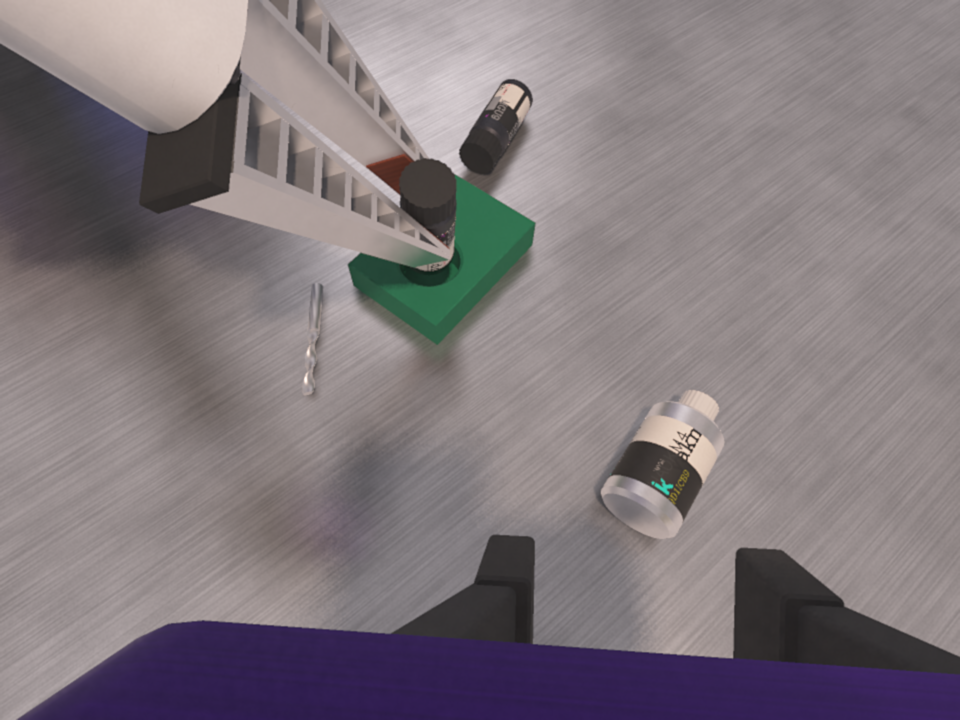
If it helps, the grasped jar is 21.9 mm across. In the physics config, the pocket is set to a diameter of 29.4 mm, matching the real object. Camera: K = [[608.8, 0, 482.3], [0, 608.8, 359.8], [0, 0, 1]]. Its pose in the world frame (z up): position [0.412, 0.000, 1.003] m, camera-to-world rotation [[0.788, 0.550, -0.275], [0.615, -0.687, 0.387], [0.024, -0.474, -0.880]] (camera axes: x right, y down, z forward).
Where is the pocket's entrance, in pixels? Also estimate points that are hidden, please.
[429, 259]

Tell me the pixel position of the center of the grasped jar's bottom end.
[428, 254]

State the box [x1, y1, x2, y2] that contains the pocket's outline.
[398, 234, 460, 284]

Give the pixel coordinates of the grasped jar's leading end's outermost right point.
[448, 253]

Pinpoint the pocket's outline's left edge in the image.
[398, 261]

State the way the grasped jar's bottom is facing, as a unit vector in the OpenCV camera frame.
[-0.08, 0.28, 0.96]

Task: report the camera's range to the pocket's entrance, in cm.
29.4 cm

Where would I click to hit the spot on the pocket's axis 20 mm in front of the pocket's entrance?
[427, 231]

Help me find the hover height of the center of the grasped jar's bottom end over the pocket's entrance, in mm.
12 mm

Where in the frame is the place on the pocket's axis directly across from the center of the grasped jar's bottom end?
[428, 242]

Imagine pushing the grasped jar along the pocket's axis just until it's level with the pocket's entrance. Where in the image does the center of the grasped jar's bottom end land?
[430, 270]

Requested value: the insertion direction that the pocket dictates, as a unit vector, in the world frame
[0.00, 0.00, -1.00]

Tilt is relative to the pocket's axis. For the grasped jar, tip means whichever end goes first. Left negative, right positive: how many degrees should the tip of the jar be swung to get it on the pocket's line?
2°

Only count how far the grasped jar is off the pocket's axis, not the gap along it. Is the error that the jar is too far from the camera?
No

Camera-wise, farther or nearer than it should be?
Nearer

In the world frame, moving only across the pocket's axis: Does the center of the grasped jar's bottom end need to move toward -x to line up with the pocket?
yes

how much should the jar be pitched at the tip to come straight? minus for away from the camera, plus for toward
+12°

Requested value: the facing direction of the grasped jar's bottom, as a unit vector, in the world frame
[-0.17, 0.13, -0.98]
